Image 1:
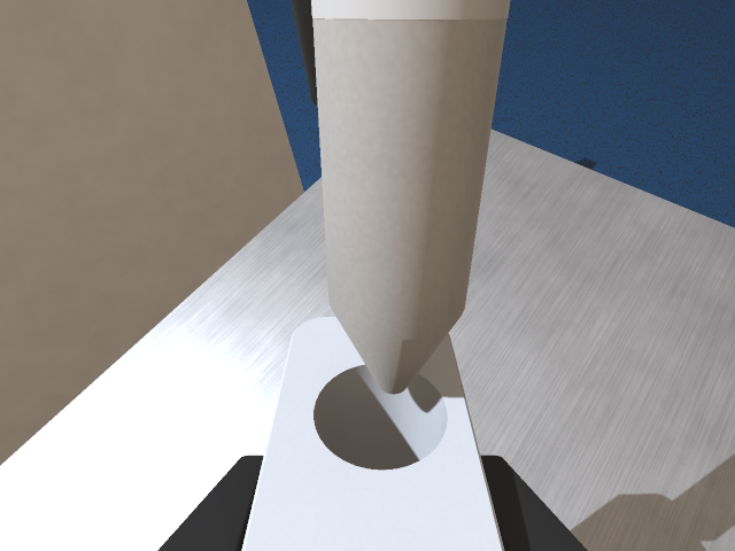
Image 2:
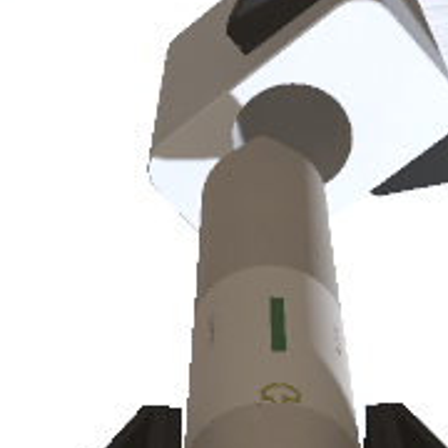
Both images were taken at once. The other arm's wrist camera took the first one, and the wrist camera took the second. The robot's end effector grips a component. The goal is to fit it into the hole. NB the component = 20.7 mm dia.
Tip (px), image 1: [392, 383]
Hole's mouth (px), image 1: [380, 409]
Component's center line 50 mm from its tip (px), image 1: [406, 68]
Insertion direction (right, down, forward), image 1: [0.00, 0.85, 0.52]
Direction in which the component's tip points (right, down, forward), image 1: [0.00, 0.85, 0.52]
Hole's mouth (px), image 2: [292, 139]
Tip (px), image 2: [262, 149]
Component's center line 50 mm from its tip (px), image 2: [267, 311]
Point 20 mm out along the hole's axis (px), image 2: [297, 193]
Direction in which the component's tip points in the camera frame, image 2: [-0.01, -0.31, 0.95]
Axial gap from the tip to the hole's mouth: 1 mm
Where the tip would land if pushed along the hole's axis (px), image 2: [261, 147]
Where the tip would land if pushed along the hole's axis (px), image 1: [392, 386]
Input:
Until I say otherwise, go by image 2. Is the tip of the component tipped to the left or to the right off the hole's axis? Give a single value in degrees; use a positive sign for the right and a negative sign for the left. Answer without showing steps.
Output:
0.0
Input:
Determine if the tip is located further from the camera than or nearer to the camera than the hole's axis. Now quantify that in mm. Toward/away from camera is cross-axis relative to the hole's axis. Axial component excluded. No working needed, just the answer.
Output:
Further, 1 mm
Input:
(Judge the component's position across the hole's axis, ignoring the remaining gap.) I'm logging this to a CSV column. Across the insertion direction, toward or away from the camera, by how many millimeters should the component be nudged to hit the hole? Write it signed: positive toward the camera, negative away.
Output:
1
